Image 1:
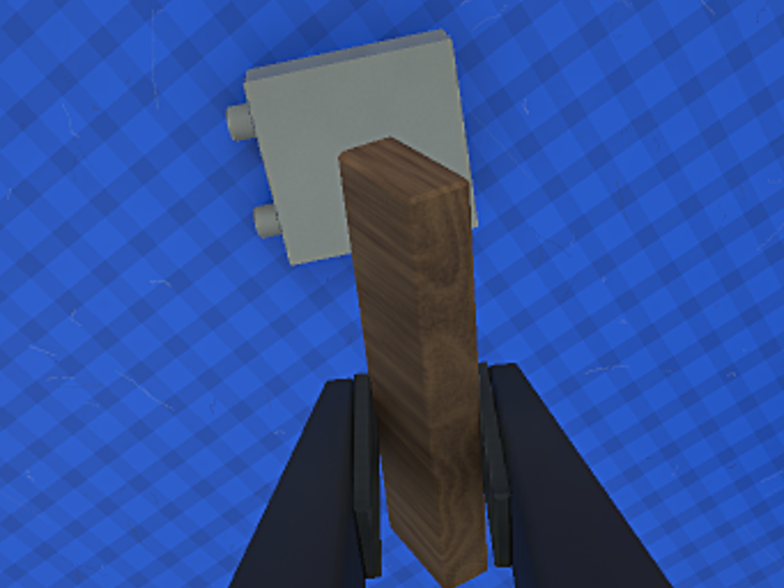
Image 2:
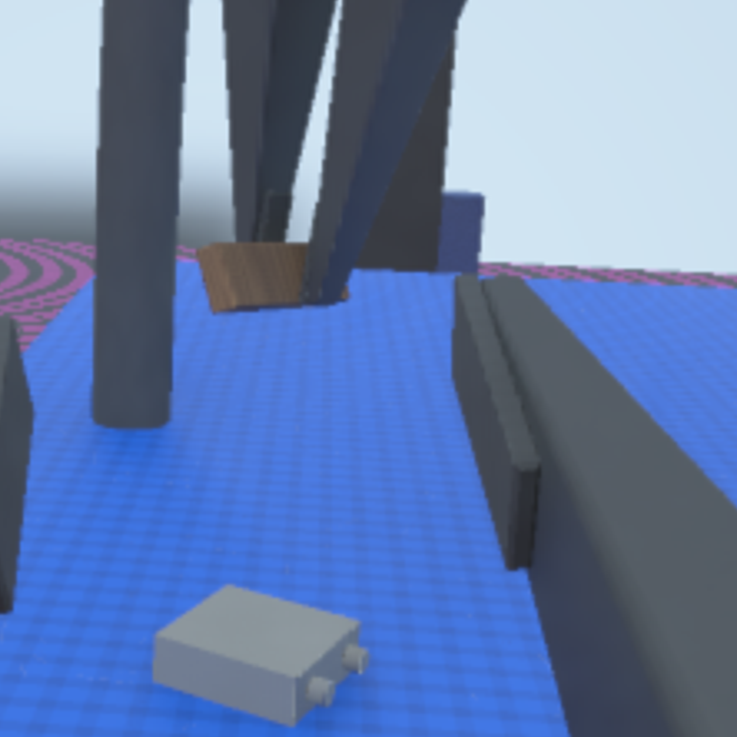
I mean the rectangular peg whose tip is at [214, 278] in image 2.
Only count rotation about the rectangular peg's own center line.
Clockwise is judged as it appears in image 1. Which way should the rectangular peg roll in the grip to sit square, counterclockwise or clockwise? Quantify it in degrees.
Clockwise, 29°

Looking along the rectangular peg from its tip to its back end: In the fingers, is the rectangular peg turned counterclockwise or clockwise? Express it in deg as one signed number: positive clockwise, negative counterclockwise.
-29

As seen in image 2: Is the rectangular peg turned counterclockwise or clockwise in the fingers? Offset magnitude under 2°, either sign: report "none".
Counterclockwise
